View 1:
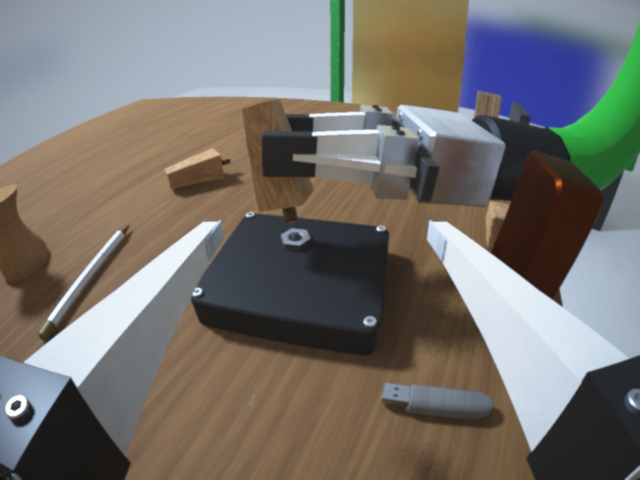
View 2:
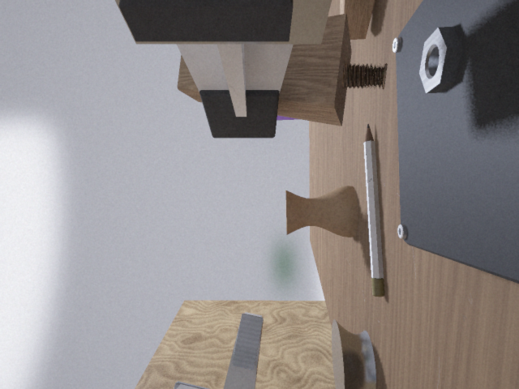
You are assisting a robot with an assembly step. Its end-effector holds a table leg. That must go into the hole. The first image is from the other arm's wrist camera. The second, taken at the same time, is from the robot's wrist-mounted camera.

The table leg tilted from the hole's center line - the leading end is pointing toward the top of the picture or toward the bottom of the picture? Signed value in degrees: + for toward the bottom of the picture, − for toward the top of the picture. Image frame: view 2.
3
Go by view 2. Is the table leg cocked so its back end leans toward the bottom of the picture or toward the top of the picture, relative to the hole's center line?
Up
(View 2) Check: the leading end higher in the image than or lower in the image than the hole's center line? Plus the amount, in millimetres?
4 mm lower
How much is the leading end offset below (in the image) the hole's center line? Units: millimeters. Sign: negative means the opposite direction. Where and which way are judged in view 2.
4
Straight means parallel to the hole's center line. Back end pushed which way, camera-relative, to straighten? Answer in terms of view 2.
Toward the camera.
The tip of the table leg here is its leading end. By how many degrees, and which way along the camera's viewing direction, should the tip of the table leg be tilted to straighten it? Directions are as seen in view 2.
17° away from the camera
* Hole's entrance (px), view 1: [295, 236]
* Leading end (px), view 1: [292, 220]
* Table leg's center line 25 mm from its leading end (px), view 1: [280, 180]
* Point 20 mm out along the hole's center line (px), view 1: [293, 208]
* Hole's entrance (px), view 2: [431, 61]
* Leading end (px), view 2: [385, 76]
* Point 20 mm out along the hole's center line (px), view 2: [365, 64]
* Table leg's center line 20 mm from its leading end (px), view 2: [321, 75]
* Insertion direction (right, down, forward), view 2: [1.00, -0.02, -0.07]
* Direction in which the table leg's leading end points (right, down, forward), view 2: [0.94, 0.12, -0.32]
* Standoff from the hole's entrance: 14 mm
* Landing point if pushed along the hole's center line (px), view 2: [431, 74]
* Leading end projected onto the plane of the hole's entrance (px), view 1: [293, 240]
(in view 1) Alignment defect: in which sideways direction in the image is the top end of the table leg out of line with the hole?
Left
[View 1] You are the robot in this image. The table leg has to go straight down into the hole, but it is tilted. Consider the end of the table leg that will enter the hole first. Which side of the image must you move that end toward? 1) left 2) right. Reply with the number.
1
